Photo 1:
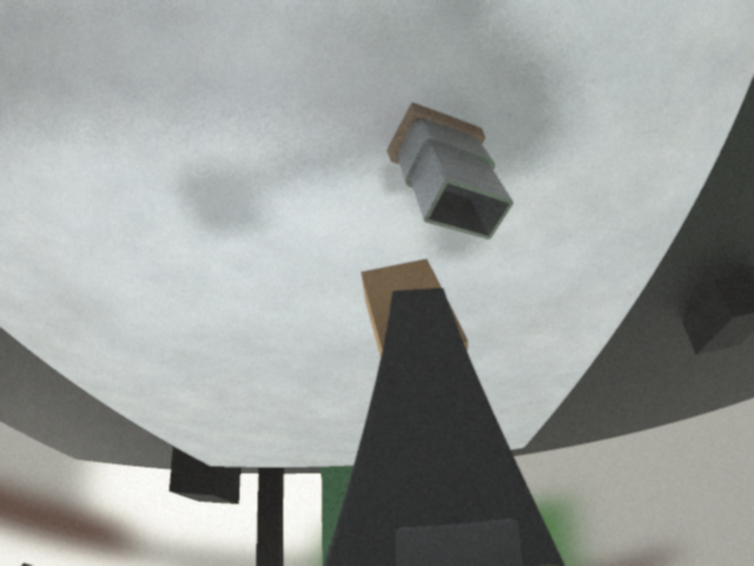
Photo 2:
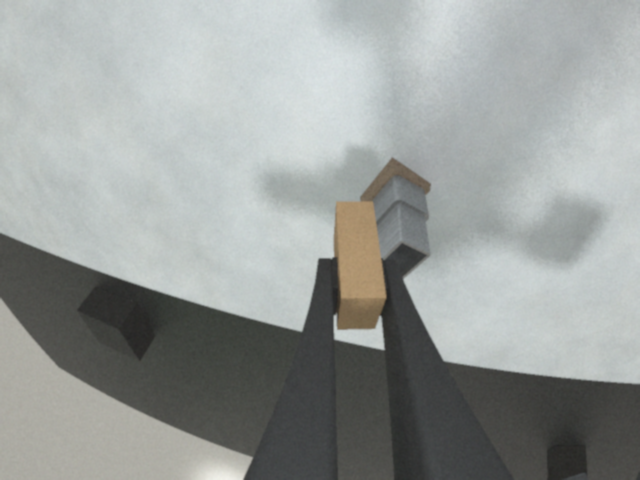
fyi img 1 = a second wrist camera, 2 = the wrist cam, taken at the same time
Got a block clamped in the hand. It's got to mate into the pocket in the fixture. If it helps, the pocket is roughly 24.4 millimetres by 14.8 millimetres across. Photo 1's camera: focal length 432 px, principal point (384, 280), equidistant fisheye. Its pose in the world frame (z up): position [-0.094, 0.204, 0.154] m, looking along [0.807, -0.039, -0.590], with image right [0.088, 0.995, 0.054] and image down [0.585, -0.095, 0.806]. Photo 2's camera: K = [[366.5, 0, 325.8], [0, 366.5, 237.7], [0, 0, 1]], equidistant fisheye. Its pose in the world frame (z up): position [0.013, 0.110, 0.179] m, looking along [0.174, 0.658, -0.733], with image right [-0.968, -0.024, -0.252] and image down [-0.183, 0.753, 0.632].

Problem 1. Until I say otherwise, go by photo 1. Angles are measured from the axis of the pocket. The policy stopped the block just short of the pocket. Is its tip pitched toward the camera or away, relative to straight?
Its tip is pitched away from the camera.
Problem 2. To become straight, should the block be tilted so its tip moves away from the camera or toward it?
It should be tilted so its tip moves toward the camera.
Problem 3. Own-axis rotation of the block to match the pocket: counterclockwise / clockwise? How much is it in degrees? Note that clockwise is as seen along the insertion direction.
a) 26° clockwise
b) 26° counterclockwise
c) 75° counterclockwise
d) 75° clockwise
a
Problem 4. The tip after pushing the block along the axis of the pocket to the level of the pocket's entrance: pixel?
(394, 275)
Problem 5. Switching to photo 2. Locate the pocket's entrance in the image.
(398, 263)
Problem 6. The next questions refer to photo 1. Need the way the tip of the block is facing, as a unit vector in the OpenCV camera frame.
[-0.20, -0.59, 0.78]
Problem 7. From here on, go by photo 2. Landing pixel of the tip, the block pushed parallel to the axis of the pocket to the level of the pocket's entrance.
(352, 217)
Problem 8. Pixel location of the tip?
(352, 221)
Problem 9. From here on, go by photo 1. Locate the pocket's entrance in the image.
(469, 211)
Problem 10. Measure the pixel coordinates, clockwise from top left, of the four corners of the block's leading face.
(360, 271), (427, 258), (428, 289), (365, 302)
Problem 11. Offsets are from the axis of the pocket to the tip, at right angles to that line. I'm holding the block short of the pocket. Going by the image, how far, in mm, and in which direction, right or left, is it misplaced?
31.5 mm, left
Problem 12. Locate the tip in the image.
(395, 280)
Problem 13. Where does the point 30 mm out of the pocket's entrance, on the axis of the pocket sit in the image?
(498, 272)
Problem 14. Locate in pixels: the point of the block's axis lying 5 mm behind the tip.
(398, 289)
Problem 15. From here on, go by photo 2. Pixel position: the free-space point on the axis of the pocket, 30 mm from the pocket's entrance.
(401, 318)
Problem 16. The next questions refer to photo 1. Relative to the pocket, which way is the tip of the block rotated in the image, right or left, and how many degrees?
Left, 6 degrees
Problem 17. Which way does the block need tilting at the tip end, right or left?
Right
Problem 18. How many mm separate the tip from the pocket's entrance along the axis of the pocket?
2.9 mm
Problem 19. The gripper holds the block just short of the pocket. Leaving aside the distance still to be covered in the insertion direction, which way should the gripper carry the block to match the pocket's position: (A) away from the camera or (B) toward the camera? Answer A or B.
B
